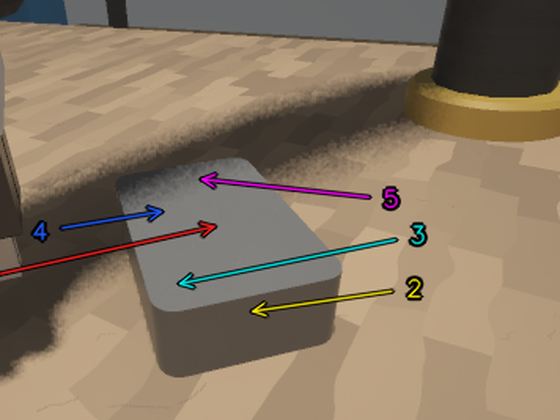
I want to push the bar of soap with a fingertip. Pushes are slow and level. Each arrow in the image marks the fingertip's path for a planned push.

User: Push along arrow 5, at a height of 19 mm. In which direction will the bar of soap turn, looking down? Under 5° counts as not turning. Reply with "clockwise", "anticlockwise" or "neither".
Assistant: anticlockwise
